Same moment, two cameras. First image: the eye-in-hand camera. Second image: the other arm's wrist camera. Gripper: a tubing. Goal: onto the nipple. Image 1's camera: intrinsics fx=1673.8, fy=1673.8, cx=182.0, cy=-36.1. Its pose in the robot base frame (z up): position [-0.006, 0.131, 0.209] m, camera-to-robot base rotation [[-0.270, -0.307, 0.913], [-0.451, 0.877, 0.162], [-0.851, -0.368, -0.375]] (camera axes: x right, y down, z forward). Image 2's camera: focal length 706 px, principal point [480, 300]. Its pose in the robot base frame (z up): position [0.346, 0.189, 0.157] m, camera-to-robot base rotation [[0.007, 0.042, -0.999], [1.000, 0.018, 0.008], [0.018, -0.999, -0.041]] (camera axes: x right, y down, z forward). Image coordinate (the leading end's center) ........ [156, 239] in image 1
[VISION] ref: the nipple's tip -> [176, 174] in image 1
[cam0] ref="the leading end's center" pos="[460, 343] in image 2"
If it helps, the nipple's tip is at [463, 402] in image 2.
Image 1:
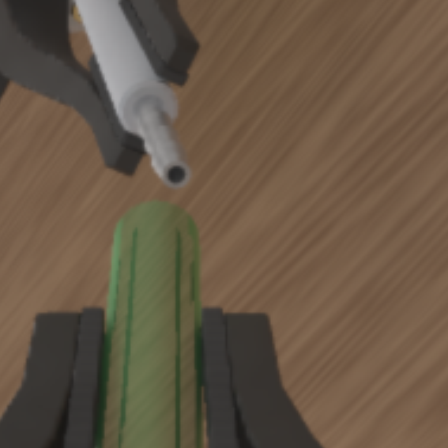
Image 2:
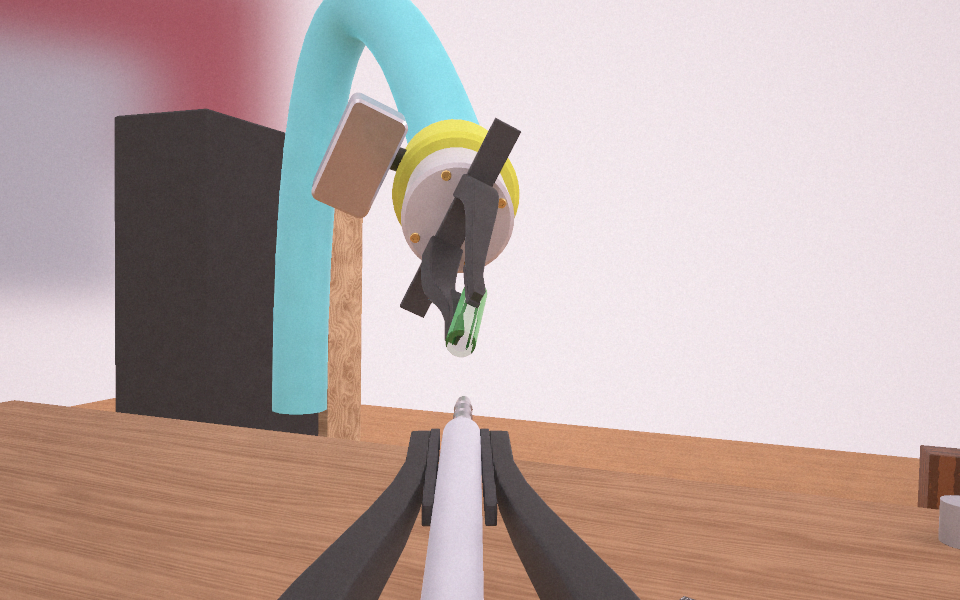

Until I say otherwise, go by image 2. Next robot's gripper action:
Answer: Swing the tubing's back end 4 deg left and 9 deg away from the camera, pivoting on its leading end. Move the tubing 2.0 mm right and 8.4 mm away from the camera. Then slide it straight on.
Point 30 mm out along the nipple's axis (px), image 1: [223, 283]
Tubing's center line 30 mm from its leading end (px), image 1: [151, 387]
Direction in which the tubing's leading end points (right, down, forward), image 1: [0.00, -0.27, 0.96]
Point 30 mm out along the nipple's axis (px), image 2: [465, 371]
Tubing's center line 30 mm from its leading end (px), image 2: [470, 310]
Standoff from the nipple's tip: 29.2 mm
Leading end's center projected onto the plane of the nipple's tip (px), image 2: [457, 369]
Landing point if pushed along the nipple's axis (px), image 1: [119, 137]
